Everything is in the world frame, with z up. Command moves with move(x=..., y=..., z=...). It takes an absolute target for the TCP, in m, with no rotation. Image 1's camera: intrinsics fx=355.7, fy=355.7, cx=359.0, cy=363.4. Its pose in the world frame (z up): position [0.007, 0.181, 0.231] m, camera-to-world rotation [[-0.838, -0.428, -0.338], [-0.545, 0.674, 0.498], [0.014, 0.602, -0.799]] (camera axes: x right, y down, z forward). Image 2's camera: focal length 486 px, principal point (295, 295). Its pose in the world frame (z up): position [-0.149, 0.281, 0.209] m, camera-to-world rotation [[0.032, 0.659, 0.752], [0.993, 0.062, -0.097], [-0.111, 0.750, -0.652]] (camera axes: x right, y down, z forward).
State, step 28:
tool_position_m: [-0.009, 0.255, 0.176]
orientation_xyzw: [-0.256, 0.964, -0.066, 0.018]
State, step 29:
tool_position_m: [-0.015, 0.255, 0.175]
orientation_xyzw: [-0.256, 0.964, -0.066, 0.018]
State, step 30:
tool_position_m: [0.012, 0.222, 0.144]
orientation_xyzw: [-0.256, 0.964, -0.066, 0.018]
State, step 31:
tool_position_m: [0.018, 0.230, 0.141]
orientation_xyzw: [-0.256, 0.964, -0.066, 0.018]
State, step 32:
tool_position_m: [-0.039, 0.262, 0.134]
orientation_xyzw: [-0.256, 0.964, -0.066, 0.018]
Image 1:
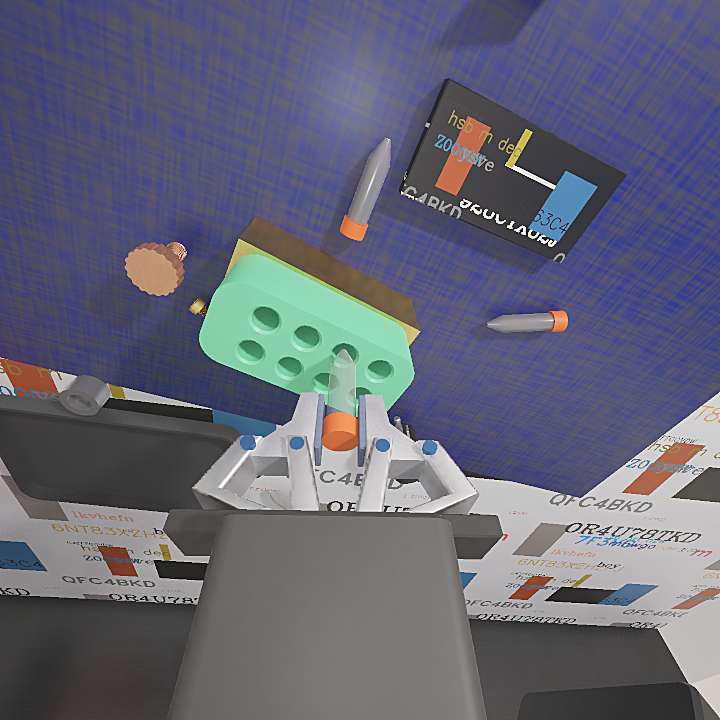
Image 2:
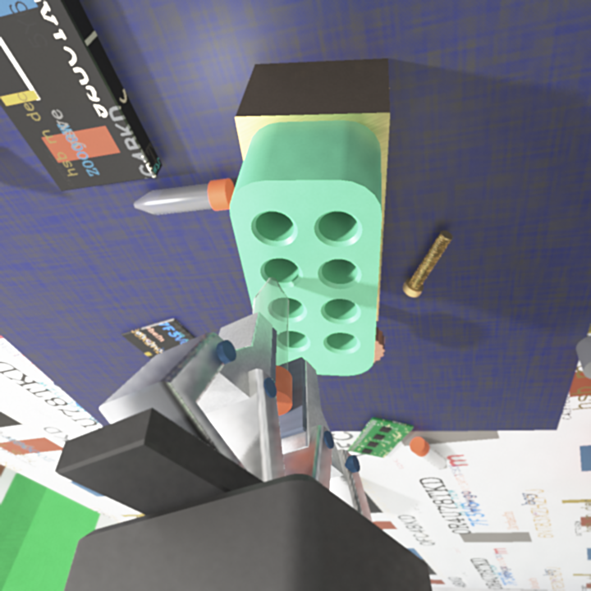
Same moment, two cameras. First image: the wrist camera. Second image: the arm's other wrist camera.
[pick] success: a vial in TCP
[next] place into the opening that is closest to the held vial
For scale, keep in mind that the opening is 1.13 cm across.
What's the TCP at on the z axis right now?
0.134 m
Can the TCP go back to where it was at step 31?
move(x=0.018, y=0.230, z=0.141)
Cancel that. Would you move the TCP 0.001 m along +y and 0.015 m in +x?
move(x=-0.024, y=0.263, z=0.134)
